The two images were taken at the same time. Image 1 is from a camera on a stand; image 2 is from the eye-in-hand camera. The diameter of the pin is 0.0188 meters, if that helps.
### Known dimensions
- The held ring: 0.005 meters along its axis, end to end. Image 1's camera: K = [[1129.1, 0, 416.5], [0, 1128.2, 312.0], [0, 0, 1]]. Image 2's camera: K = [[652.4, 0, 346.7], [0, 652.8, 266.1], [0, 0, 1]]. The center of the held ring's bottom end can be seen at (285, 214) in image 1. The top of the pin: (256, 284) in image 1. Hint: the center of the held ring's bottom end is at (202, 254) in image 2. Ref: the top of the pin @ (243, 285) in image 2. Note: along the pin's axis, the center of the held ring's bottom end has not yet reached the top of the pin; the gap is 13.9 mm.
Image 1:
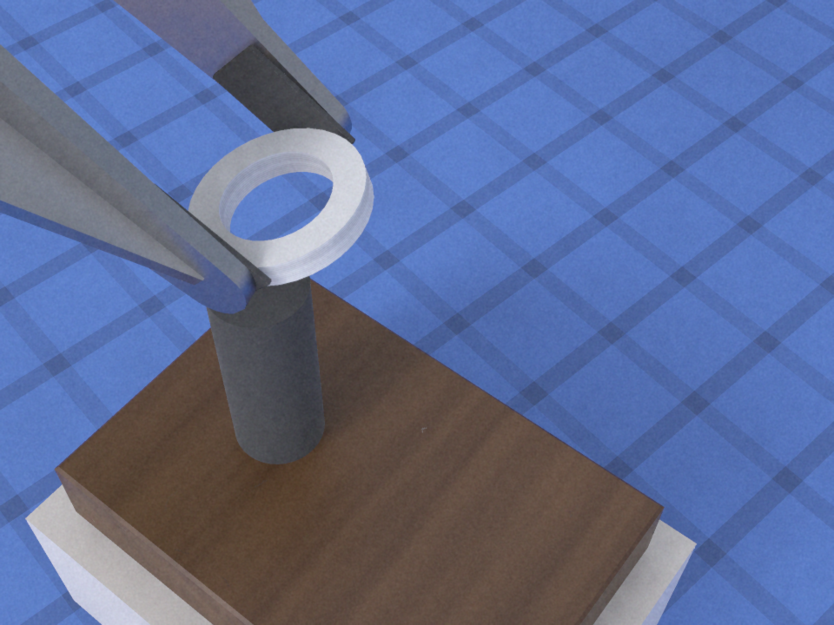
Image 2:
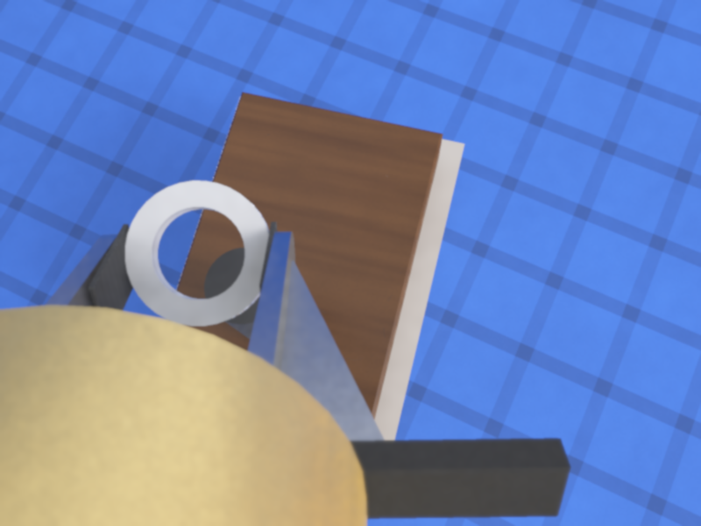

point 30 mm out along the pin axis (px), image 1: (236, 164)
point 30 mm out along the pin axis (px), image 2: (209, 250)
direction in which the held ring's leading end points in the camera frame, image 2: [-0.02, 0.01, 1.00]
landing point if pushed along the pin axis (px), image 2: (218, 269)
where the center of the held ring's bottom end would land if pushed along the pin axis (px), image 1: (292, 266)

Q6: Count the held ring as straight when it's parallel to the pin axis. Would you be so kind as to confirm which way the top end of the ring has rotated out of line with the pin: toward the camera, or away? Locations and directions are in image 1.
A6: Away

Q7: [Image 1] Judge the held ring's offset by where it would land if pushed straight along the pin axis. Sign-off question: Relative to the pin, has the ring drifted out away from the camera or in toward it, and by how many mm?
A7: Out away from the camera, 2.8 mm

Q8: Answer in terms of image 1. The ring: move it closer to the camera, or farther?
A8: Closer

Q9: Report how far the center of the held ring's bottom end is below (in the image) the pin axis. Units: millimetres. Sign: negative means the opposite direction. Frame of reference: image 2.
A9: -3.9

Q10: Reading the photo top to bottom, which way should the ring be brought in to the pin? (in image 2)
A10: Toward the bottom

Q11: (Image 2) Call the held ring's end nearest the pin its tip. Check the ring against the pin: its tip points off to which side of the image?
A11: Left

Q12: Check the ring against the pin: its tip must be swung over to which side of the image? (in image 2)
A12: Right
